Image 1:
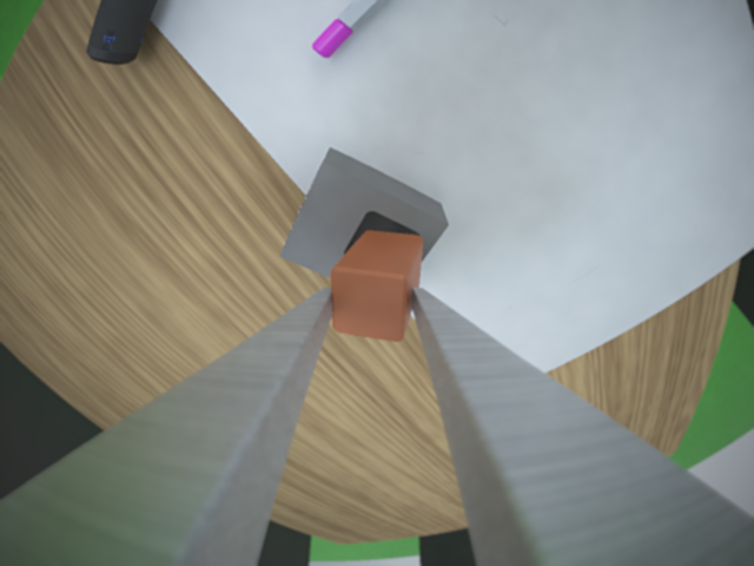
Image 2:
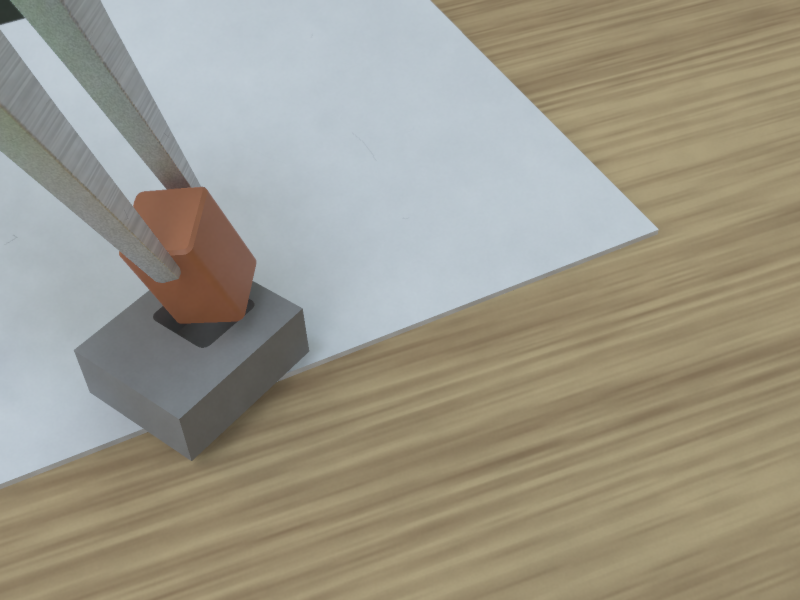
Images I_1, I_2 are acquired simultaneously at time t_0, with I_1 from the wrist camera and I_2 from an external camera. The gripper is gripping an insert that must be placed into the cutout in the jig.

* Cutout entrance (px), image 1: (381, 245)
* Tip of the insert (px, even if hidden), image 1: (392, 260)
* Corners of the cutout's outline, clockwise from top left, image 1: (368, 208), (423, 234), (392, 277), (341, 255)
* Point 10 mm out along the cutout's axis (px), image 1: (381, 259)
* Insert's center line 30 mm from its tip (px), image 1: (374, 293)
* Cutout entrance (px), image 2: (203, 310)
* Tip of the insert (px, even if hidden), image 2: (217, 291)
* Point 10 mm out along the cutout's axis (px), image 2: (198, 288)
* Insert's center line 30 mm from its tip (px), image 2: (175, 237)
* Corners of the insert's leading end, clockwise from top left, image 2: (194, 264), (255, 261), (242, 320), (179, 322)
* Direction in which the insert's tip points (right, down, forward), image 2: [0.28, 0.52, 0.81]
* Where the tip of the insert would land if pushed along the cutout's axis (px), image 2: (220, 301)
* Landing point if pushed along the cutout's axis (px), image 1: (392, 253)
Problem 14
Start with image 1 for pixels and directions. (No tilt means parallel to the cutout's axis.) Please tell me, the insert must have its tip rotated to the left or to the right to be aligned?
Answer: To the left.
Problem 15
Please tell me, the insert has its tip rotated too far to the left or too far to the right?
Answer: Too far to the right.
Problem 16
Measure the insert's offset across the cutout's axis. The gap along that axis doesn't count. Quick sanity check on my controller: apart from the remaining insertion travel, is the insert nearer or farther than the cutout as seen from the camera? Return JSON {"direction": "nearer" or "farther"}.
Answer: {"direction": "farther"}
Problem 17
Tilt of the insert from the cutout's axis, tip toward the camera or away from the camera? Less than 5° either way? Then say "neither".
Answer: Away
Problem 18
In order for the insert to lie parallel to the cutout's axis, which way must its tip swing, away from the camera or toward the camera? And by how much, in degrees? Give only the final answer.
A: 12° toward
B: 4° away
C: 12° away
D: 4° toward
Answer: A
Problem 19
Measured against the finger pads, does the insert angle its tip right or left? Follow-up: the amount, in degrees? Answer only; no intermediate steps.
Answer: Right, 14°
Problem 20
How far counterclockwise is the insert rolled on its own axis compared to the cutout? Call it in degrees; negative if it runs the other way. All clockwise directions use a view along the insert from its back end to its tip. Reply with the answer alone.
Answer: 28
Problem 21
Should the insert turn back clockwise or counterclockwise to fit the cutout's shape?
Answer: clockwise
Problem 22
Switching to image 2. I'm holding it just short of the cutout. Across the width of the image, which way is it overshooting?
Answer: To the right.
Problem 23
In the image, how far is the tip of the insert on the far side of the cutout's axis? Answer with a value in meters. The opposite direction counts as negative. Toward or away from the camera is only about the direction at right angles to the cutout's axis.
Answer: 0.002
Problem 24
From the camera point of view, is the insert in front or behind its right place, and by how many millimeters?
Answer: Behind, 2 mm
